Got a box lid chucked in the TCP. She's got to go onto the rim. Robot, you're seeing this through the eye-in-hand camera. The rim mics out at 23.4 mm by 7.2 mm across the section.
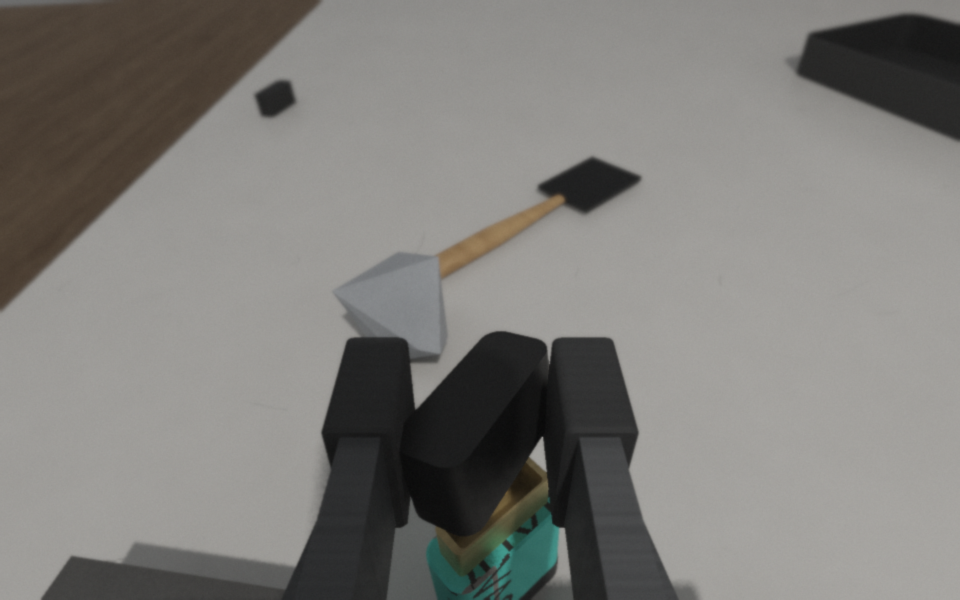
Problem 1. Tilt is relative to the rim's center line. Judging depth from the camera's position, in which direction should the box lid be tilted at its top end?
Toward the camera's position

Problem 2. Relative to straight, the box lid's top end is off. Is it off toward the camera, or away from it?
away

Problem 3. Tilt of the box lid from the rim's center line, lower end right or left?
right

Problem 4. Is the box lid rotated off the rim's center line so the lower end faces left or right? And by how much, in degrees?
right, 5°

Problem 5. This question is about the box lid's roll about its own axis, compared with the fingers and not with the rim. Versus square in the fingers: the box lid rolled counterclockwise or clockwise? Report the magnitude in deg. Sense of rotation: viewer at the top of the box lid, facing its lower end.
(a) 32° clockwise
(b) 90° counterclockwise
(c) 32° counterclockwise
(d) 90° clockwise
a

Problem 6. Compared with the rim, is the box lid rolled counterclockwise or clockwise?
counterclockwise

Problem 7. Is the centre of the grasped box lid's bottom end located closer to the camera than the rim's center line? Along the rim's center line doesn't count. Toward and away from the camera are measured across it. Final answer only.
yes

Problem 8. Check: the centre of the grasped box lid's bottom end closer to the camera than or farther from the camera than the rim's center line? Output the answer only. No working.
closer
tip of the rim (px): [493, 501]
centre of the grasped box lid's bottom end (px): [489, 457]
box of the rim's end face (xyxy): [432, 452, 551, 557]
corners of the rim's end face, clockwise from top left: [432, 528], [525, 452], [551, 476], [457, 557]
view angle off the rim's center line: 29°
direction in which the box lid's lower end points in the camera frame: [0.15, 0.84, 0.53]
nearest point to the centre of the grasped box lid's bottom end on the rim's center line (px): [488, 428]
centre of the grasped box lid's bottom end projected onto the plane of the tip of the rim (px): [495, 528]
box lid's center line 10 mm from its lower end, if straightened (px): [486, 417]
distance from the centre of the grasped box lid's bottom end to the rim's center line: 5.3 mm
